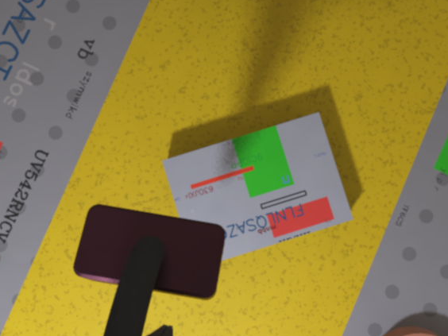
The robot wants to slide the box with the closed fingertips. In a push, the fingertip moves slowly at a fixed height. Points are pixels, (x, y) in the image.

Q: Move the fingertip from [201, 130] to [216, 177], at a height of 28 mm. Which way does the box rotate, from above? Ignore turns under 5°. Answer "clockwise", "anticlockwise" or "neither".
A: anticlockwise

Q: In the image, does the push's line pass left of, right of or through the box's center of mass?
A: Left of it

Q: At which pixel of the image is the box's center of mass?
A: [256, 189]
